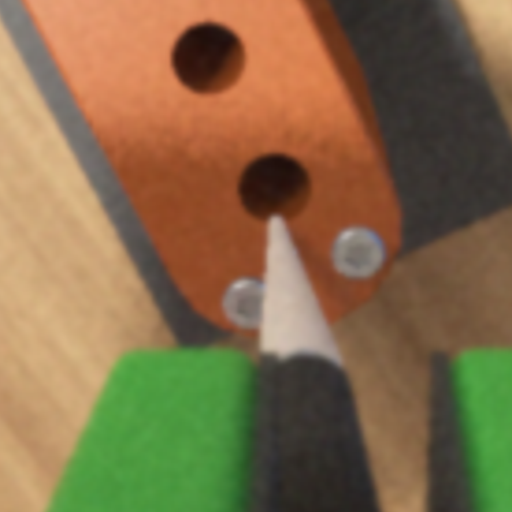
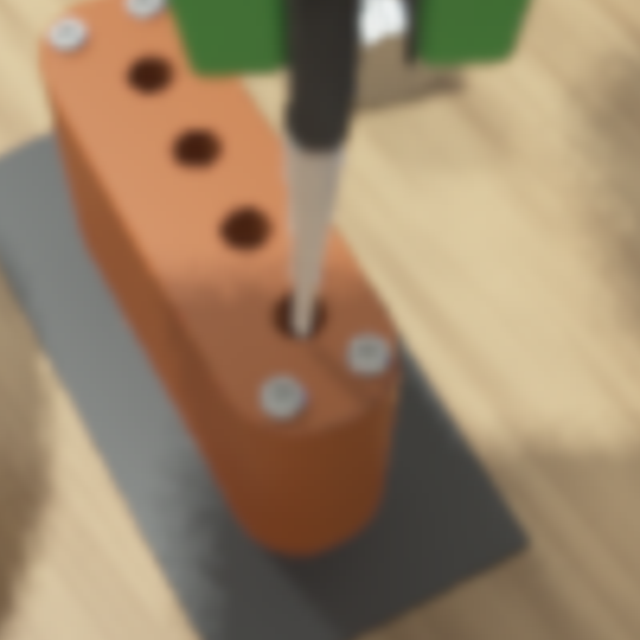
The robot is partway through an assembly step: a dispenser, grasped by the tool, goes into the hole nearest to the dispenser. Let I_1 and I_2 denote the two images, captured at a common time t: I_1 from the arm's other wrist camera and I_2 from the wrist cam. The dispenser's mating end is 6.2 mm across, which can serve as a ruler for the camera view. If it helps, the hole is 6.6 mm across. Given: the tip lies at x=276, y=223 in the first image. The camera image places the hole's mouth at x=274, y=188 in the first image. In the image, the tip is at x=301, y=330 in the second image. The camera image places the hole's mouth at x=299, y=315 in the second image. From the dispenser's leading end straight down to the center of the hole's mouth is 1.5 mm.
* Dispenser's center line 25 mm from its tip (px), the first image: x=293, y=325
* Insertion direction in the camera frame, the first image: [-0.04, -0.37, 0.93]
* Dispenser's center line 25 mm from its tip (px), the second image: x=311, y=206
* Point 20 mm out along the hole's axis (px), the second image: x=299, y=223
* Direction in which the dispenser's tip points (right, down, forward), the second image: [-0.08, 0.32, 0.94]
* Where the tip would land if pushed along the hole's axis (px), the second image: x=301, y=336
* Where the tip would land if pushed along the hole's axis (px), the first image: x=276, y=218
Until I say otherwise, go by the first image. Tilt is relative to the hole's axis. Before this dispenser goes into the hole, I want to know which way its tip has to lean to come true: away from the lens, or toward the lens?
Toward the lens
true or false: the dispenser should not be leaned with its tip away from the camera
true
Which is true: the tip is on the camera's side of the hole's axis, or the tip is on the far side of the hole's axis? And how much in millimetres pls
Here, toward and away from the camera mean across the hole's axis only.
2.8 mm to the far side
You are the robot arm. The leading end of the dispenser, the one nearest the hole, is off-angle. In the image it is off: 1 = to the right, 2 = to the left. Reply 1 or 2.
2
